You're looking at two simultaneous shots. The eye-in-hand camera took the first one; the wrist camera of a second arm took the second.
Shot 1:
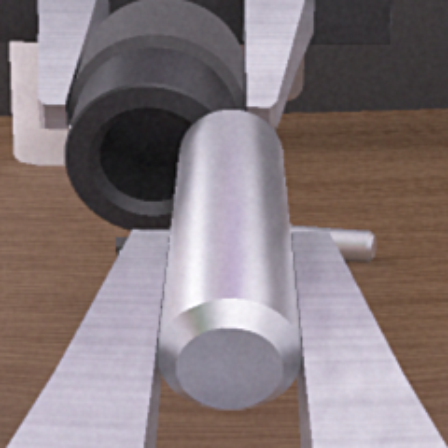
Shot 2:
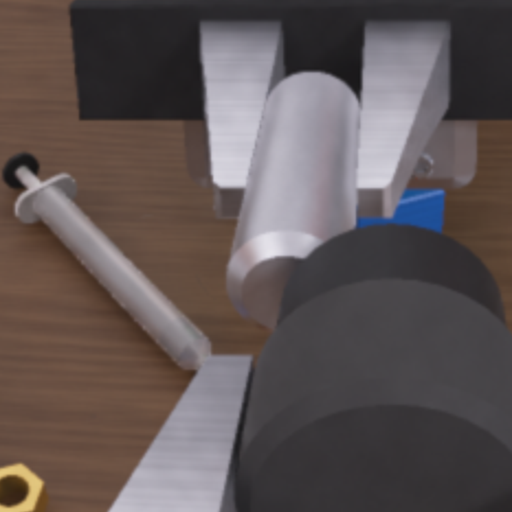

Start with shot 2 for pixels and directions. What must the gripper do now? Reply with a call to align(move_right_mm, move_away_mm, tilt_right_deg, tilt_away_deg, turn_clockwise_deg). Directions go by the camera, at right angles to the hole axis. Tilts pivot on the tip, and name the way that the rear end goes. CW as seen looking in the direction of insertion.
align(11.9, 1.8, 0, 3, 0)
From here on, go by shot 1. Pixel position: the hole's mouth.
[150, 163]
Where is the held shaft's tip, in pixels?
[231, 150]
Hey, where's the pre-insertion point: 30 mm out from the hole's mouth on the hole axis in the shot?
[130, 286]
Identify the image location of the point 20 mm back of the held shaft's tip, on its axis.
[230, 220]
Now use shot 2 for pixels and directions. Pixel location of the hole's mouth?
[391, 320]
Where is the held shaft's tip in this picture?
[287, 294]
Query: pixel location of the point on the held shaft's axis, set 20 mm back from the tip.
[299, 207]
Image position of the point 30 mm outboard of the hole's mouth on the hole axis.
[391, 202]
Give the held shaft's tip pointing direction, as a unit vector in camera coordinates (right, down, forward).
[0.00, 0.40, -0.92]
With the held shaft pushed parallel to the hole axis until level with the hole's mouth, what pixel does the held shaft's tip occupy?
[286, 299]
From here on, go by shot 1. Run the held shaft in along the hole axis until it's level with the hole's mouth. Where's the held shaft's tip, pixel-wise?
[231, 147]
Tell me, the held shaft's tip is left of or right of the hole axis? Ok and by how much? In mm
11.4 mm right
